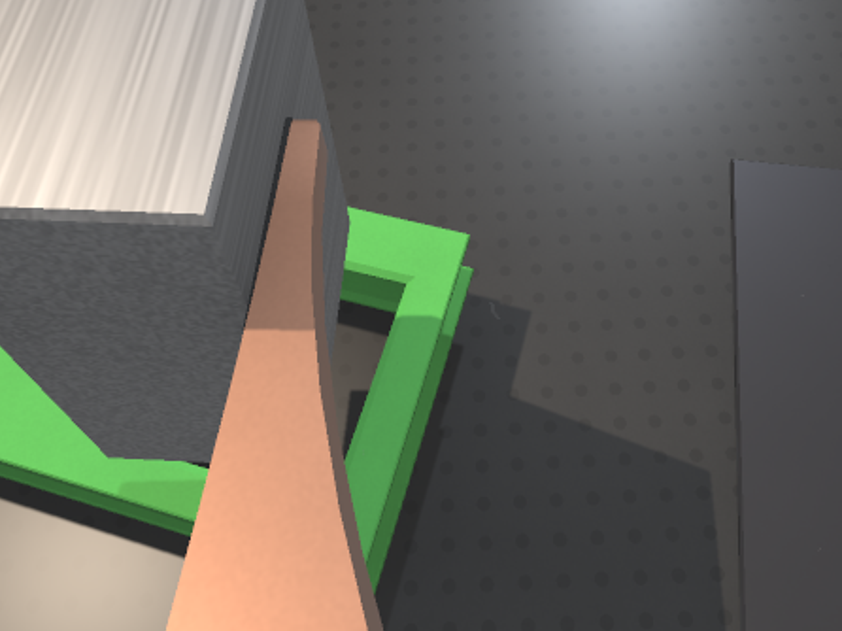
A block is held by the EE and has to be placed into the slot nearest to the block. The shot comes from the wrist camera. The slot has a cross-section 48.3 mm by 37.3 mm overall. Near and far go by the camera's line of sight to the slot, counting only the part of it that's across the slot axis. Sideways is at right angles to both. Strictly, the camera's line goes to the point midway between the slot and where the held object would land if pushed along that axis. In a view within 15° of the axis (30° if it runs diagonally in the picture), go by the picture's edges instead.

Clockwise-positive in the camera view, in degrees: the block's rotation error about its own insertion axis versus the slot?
-13.2°
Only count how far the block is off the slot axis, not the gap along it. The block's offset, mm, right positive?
-5.4 mm
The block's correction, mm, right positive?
5.4 mm
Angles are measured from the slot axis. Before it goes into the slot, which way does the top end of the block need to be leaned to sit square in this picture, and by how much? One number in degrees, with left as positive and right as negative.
1.6°
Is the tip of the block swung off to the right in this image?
No.
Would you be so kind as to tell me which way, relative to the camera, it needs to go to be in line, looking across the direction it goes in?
Away from the camera
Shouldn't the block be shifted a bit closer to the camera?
No
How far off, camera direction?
4.5 mm too close to the camera.
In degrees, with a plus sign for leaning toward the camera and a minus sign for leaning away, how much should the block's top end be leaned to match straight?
-2.1°
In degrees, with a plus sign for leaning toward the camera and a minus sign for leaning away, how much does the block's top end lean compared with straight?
+2.1°
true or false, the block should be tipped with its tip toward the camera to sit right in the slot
true
